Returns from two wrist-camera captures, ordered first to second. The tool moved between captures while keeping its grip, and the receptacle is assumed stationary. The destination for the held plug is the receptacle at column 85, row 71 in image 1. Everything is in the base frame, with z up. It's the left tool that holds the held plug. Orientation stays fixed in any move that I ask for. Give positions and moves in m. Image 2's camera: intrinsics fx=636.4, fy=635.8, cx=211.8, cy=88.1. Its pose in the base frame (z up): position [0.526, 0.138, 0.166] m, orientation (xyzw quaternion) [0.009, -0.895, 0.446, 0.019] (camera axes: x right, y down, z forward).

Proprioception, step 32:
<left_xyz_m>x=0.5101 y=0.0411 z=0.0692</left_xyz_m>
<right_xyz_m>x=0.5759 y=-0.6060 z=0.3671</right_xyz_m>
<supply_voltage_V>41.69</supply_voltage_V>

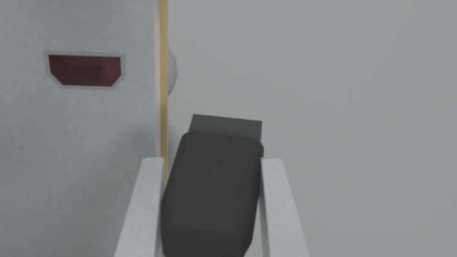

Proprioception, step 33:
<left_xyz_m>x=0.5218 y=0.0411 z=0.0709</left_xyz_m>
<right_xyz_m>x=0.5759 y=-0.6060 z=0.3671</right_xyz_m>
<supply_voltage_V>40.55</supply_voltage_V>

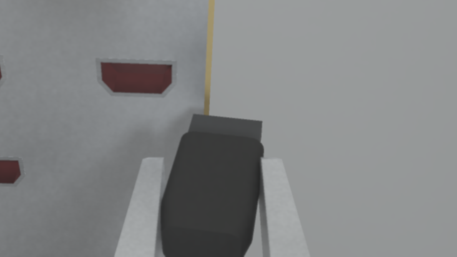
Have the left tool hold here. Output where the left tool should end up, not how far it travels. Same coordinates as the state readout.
x=0.5218 y=0.0411 z=0.0709

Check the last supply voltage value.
40.55 V
